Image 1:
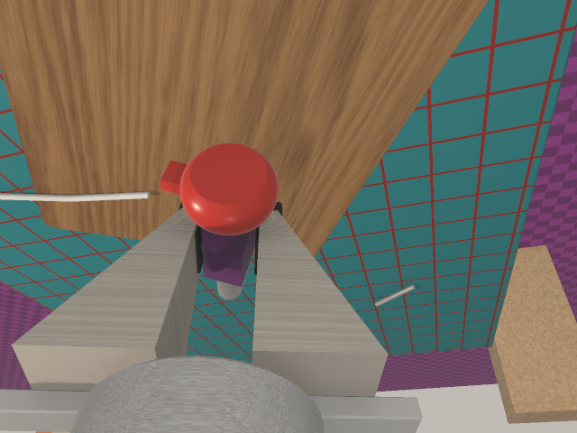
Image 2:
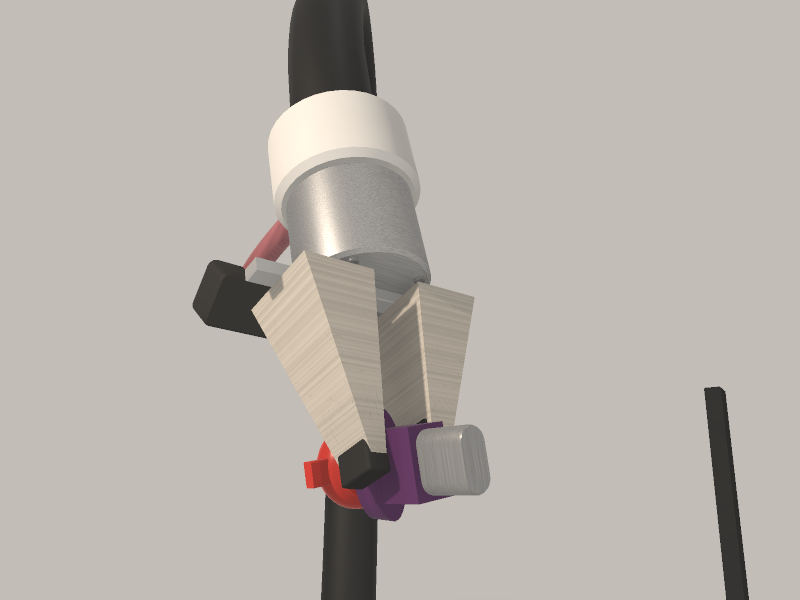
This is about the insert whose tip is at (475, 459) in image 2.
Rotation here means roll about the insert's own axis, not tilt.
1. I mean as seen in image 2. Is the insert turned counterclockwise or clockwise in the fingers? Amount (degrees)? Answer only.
counterclockwise, 13 deg
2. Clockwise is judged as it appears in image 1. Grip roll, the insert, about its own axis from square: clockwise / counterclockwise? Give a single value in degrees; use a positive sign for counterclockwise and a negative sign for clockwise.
-13
